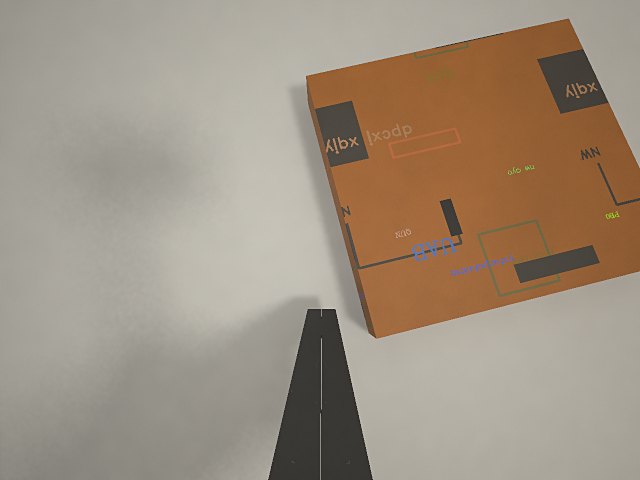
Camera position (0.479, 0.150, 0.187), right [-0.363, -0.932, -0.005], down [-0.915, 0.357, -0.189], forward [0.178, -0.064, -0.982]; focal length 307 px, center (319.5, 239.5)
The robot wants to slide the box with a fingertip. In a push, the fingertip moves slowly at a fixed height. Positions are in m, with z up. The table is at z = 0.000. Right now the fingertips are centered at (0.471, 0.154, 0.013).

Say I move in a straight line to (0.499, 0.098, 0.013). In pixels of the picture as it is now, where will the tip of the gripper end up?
(393, 234)

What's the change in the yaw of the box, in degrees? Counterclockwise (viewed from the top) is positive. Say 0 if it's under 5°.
0
